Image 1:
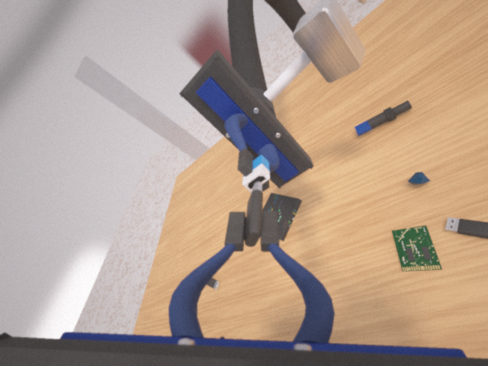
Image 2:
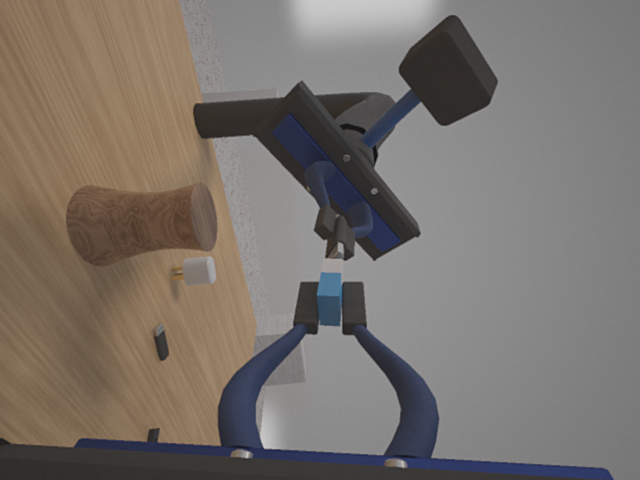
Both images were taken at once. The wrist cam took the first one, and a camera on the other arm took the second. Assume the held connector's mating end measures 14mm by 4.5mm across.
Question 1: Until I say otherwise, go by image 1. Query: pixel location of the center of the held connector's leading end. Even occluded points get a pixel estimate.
(255, 188)

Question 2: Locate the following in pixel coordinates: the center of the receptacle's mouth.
(255, 182)

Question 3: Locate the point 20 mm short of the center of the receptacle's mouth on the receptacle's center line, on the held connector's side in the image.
(255, 200)

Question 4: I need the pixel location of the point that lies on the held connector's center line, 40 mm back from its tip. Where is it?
(252, 237)

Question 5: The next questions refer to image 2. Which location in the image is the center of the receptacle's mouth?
(333, 273)

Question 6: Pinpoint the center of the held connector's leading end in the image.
(334, 262)

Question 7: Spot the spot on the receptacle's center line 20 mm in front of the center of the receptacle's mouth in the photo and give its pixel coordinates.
(336, 248)

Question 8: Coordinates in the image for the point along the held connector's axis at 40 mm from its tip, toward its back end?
(337, 226)

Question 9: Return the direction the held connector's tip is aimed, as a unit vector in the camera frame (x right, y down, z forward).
[-0.09, 0.51, -0.86]

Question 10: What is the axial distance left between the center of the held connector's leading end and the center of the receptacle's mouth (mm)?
8 mm

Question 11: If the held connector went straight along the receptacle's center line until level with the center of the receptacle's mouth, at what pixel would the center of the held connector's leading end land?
(333, 273)

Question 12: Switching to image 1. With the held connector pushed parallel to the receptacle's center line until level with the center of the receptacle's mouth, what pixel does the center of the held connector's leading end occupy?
(255, 182)

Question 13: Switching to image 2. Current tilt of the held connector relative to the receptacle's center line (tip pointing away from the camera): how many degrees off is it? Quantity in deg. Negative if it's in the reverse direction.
-4.3

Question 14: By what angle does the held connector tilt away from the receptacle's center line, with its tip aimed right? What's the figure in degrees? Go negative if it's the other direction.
+1.7

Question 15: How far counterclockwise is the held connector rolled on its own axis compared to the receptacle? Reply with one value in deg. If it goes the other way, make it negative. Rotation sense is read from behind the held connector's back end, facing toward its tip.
+30.7

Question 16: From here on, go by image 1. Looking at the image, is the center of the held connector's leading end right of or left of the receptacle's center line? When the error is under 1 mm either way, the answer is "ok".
ok

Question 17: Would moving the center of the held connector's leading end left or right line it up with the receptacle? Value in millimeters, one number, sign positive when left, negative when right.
0
